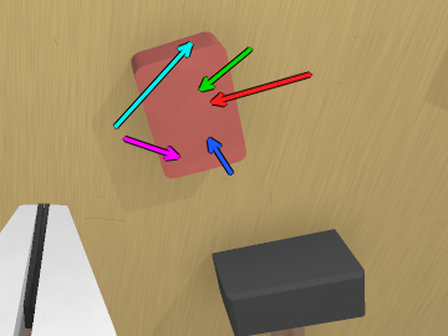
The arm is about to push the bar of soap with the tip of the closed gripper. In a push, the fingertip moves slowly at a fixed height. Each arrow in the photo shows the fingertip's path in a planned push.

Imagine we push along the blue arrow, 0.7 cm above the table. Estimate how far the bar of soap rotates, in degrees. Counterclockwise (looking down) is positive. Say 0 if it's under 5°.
0
